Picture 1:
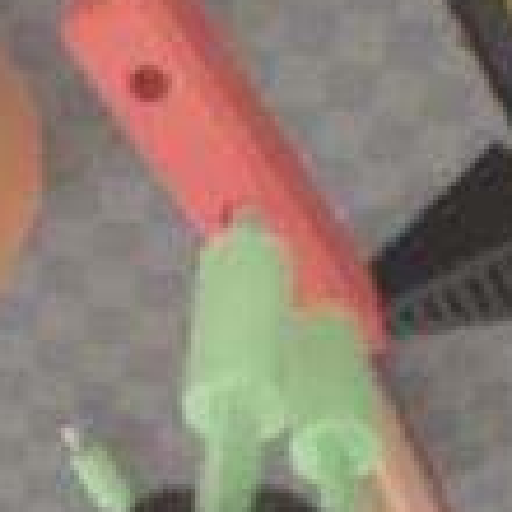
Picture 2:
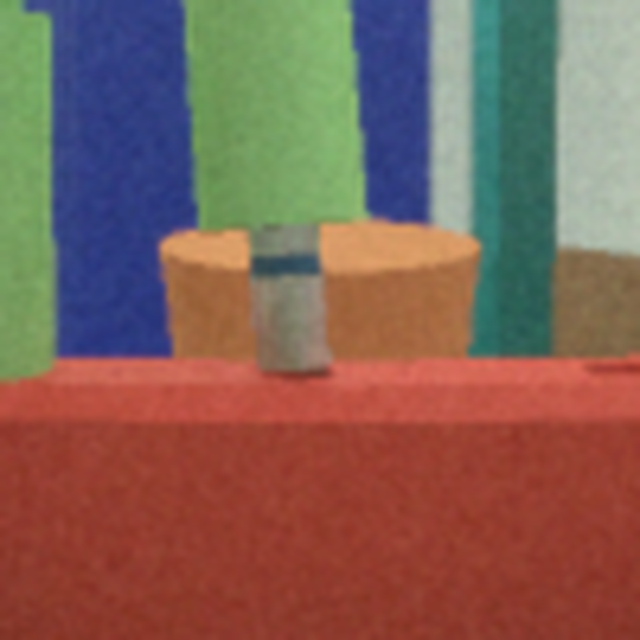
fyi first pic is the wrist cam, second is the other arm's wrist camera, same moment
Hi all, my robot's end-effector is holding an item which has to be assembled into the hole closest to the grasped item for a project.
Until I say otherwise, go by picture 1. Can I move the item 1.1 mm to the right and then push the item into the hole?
No. That move goes the wrong way. Tilt the item's rear end 4 degrees to the right and 7 degrees toward the viewer, pivoting on its tip. Shift the item 1.1 mm to the left. Then guide it straight in.
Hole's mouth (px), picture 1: (240, 218)
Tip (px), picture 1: (248, 217)
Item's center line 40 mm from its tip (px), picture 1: (234, 430)
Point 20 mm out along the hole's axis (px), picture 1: (243, 298)
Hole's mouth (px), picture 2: (295, 371)
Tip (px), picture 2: (293, 368)
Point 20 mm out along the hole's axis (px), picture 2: (295, 102)
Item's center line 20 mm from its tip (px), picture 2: (273, 98)
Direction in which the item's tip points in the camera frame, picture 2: [0.07, 0.99, -0.09]
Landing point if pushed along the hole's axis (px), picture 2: (293, 375)
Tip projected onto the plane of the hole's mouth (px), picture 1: (248, 215)
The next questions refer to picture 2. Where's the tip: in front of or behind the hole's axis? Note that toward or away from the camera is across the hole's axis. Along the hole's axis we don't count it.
In front
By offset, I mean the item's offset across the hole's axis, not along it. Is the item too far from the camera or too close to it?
Too close to the camera, by 1.2 mm.
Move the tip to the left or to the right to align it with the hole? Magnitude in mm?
Right, 0.2 mm
